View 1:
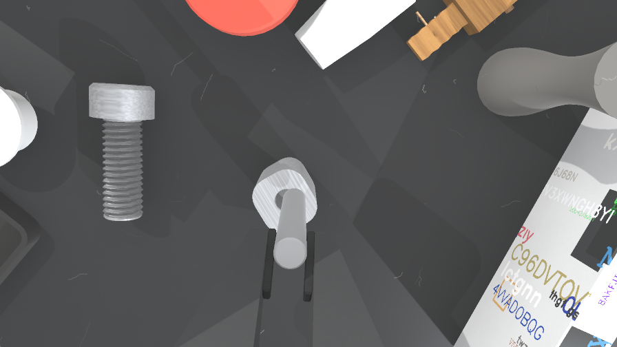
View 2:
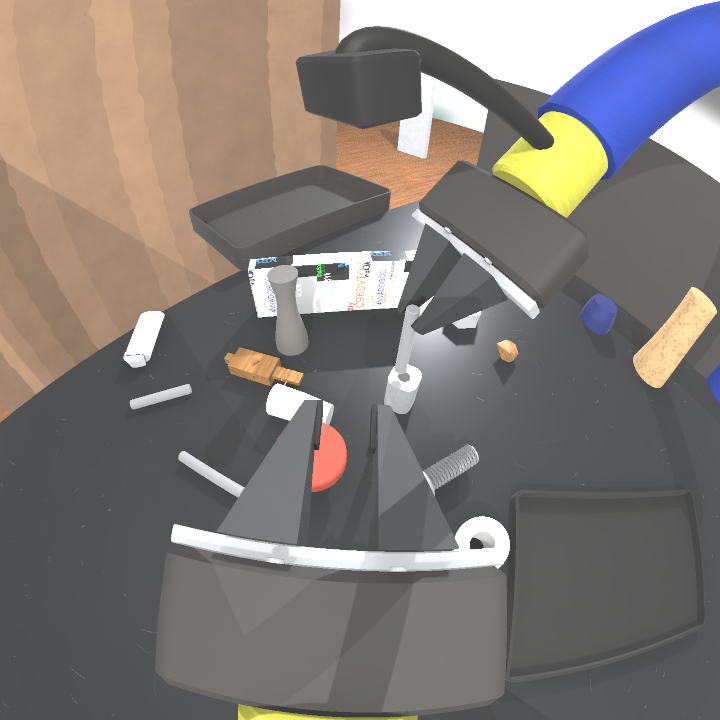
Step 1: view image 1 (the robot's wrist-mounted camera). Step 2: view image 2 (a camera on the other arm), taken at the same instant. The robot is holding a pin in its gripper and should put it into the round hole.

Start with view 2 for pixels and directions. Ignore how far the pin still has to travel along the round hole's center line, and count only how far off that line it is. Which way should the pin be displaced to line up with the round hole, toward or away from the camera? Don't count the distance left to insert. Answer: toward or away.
toward
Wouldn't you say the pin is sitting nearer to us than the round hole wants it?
No
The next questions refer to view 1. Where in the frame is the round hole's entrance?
(286, 200)
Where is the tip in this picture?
(294, 198)
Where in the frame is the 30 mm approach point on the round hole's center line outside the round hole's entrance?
(282, 222)
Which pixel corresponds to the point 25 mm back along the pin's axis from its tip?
(292, 217)
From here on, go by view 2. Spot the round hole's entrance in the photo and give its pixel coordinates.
(404, 376)
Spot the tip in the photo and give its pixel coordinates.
(400, 369)
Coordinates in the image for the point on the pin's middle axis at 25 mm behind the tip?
(405, 346)
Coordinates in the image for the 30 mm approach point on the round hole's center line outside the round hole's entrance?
(410, 348)
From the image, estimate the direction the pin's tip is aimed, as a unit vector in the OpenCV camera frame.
[-0.04, 0.64, 0.77]
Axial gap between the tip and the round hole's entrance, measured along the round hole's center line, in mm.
5.9 mm
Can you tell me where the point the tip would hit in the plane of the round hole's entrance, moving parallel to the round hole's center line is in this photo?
(399, 374)
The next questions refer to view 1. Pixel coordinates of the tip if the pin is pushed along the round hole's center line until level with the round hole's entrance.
(294, 195)
